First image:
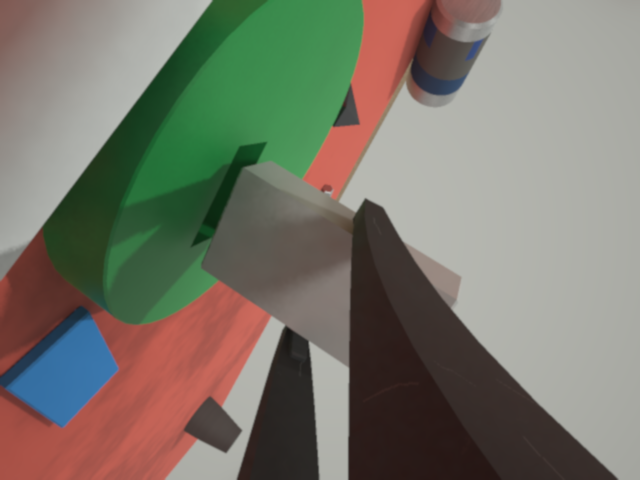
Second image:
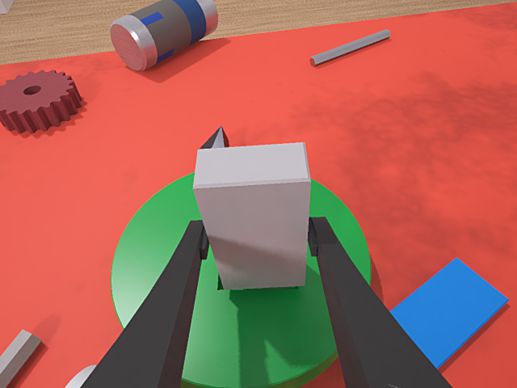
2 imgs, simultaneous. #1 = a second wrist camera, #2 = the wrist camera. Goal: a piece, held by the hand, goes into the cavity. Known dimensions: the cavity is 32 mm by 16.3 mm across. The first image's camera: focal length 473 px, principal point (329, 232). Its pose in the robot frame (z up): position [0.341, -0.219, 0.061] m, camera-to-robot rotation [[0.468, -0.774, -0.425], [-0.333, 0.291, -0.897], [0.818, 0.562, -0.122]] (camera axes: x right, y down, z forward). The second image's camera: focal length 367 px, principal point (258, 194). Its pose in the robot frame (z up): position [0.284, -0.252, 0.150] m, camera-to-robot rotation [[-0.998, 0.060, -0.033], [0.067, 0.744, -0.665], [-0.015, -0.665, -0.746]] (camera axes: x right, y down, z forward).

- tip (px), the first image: (234, 212)
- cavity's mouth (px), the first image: (229, 194)
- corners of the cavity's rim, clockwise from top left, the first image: (239, 146), (267, 141), (221, 233), (189, 248)
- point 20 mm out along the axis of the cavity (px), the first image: (288, 235)
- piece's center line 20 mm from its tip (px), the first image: (295, 252)
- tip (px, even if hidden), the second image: (263, 271)
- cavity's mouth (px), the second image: (257, 271)
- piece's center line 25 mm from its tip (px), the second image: (259, 235)
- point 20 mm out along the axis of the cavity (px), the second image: (256, 243)
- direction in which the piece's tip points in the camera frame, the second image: [0.07, 0.65, 0.76]
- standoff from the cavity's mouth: 4.5 mm
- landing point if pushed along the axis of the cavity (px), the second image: (263, 276)
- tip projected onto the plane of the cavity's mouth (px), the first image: (220, 203)
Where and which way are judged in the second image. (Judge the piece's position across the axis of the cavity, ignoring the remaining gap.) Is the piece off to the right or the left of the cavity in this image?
The right
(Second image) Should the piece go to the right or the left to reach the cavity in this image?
The left
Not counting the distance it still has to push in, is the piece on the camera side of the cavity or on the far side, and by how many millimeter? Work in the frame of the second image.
On the camera side, 2.6 mm.
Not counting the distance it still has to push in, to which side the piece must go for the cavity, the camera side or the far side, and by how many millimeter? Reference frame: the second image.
To the far side, 2.6 mm.
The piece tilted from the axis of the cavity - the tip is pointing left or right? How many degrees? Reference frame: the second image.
3° right
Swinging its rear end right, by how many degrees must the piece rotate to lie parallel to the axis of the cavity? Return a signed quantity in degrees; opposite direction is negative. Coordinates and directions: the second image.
3
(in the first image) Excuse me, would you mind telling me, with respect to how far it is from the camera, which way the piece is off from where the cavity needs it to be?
Too near the camera
